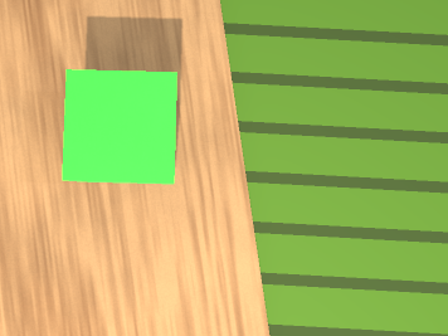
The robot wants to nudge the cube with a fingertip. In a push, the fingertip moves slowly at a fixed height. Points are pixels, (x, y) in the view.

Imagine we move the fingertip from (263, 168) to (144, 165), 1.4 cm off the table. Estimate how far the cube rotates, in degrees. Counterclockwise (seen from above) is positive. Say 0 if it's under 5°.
-35
